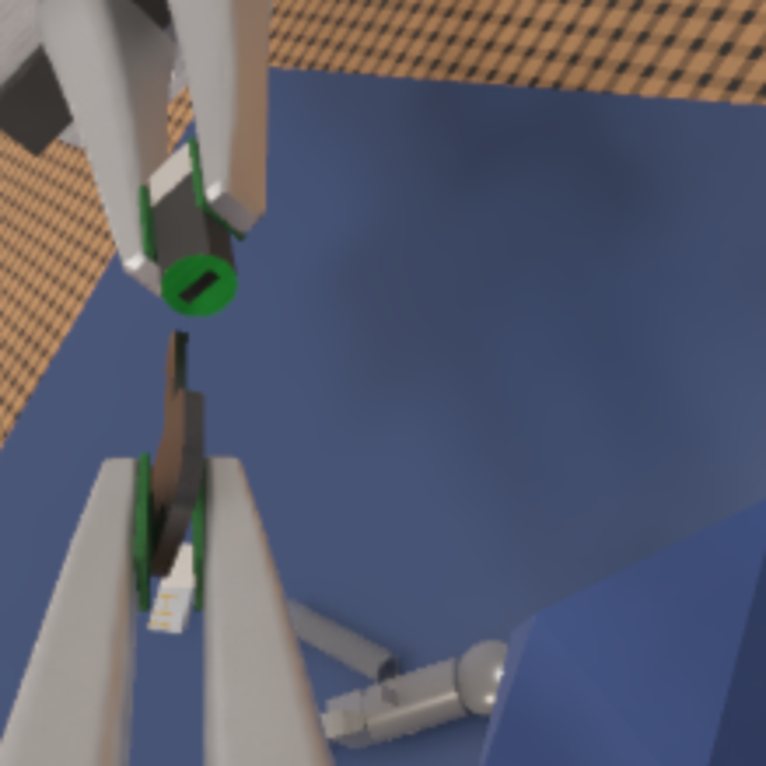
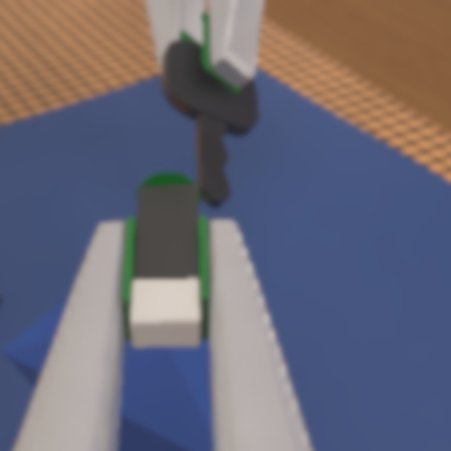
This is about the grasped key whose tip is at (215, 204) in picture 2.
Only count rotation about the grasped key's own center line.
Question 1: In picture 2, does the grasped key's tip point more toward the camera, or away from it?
toward
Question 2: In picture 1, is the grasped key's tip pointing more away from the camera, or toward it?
away
